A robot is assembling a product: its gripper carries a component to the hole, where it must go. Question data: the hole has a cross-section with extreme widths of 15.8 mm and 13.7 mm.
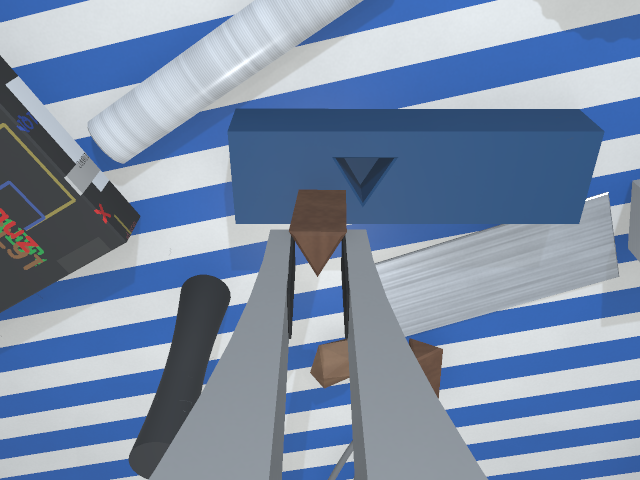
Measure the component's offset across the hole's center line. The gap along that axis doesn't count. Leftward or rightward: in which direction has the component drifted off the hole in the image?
Leftward
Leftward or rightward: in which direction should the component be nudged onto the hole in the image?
Rightward
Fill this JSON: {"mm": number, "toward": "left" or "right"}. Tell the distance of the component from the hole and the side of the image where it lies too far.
{"mm": 12.0, "toward": "left"}
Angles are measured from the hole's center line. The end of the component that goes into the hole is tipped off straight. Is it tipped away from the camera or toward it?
away
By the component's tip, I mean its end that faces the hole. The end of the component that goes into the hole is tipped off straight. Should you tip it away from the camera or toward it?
toward
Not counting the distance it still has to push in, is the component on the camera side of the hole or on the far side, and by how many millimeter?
On the far side, 6.4 mm.
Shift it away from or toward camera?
Toward
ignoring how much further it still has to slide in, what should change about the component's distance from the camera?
make it closer
